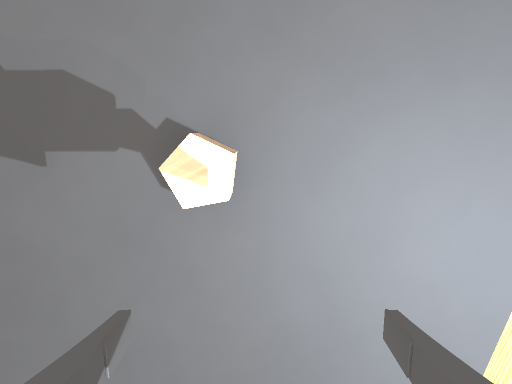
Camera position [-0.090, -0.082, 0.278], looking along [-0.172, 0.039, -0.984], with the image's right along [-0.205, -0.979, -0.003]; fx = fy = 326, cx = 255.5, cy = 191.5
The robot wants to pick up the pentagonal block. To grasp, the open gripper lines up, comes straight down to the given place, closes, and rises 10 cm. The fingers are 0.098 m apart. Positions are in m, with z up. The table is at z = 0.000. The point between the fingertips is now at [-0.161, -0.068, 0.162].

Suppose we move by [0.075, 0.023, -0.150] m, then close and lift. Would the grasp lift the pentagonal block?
No.

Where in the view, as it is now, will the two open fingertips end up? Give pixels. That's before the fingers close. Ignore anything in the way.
[149, 139] and [270, 138]

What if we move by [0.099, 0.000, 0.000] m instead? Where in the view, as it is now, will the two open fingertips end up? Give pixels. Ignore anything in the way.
[52, 60] and [342, 59]

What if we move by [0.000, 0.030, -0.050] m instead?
[113, 281] and [293, 280]
